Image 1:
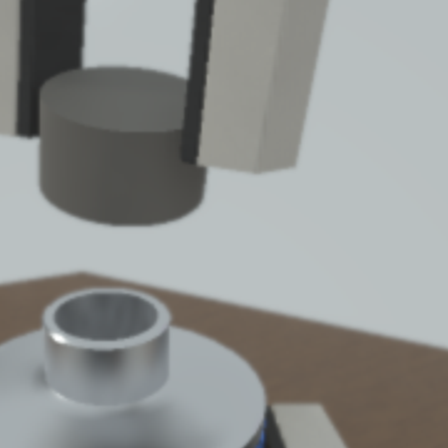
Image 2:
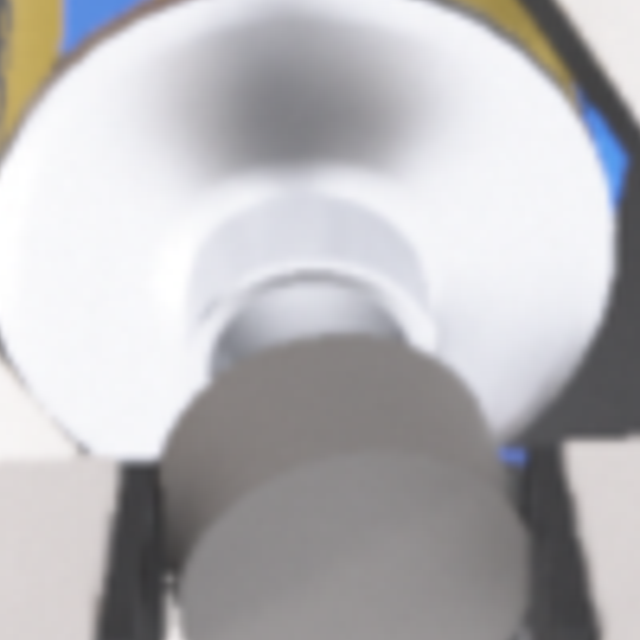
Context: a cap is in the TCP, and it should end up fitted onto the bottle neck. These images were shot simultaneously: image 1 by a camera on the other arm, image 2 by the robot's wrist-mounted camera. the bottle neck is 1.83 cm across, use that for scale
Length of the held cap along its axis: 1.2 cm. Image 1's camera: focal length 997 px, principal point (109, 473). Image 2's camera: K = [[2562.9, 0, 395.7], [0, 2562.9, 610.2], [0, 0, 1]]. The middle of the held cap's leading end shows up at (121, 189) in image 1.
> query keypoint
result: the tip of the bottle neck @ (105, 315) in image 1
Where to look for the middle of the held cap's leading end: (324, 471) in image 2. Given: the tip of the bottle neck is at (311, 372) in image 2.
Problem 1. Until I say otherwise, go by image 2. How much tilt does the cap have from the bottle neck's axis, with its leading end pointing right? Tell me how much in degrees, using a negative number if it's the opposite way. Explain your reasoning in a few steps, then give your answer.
Leading end at (324, 471)
10 mm back along its center line: (350, 570)
If it were straight, that would be at (332, 569)
The difference has a component of 17.6 px right
At about 16.09 px/mm, that's 17.6 / 16.09 = 1.1 mm
Its tail end leans asin(1.1 / 10) = 6° that way, so its leading end points left
Final answer: -6
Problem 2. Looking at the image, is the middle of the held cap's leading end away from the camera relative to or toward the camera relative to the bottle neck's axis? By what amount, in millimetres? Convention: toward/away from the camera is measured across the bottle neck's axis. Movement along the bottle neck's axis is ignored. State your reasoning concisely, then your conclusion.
Image 2: leading end at (324, 471), bottle neck at (311, 372)
Image 1: leading end at (121, 189), bottle neck at (105, 315)
Let g be the gap along the axis, d the offset away from image 2's camera, and s the offset to the right in image 2
s ≈ 0.3 mm
In image 2 it looks 6.4 mm out along the axis: 0.58 g + 0.81 d = 6.4
In image 1 it looks 16.8 mm out along the axis: 0.89 g - 0.39 d - 0.25 s = 16.8
Solving: g = 17.1 mm, d = -4.3 mm
Final answer: toward, 4.3 mm
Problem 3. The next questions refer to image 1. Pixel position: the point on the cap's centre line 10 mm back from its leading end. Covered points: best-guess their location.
(126, 115)
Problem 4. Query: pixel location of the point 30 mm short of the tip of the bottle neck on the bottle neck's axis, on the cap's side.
(100, 98)
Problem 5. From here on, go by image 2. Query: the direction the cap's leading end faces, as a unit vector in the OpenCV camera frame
[-0.18, -0.66, 0.73]
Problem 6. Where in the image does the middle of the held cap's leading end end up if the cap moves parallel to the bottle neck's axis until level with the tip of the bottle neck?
(310, 322)
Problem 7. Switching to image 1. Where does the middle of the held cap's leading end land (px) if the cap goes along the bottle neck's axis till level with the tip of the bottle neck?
(123, 303)
